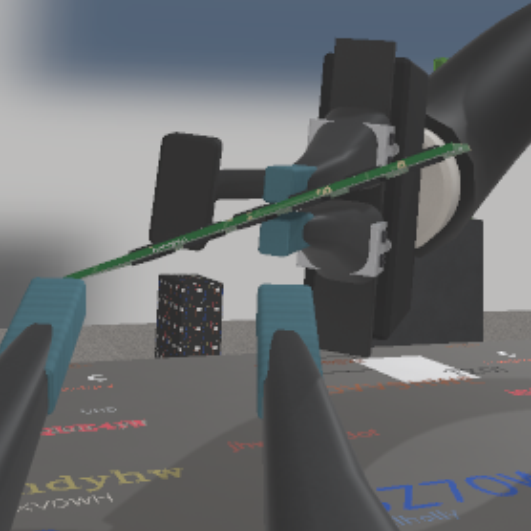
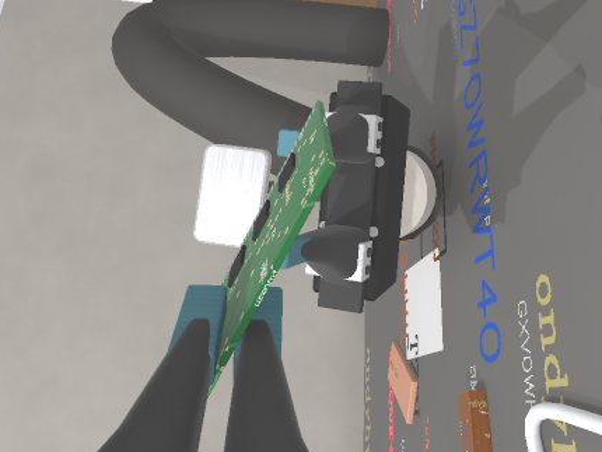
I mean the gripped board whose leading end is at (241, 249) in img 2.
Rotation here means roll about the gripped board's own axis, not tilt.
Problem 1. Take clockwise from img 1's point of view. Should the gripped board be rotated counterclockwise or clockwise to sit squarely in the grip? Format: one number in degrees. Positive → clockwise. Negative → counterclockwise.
25
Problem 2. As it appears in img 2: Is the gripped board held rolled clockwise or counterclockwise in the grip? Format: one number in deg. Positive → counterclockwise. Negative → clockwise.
-25
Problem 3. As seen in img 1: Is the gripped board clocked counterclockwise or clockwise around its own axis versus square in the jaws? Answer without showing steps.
Counterclockwise
